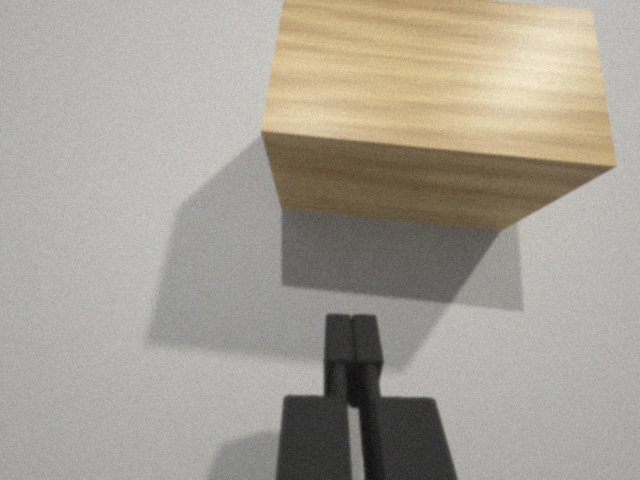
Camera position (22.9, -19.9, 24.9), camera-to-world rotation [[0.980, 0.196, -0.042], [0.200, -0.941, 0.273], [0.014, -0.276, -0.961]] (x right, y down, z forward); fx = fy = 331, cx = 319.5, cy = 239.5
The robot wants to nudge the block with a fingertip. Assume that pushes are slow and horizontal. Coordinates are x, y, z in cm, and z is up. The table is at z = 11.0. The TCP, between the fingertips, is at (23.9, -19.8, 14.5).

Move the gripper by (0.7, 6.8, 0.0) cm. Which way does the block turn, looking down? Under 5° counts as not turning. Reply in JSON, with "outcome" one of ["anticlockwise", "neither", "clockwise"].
{"outcome": "neither"}

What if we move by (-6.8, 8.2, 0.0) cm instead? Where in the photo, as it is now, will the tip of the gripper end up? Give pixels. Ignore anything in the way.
(208, 80)

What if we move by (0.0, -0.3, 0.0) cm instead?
(346, 350)

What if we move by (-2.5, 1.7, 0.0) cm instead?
(281, 267)
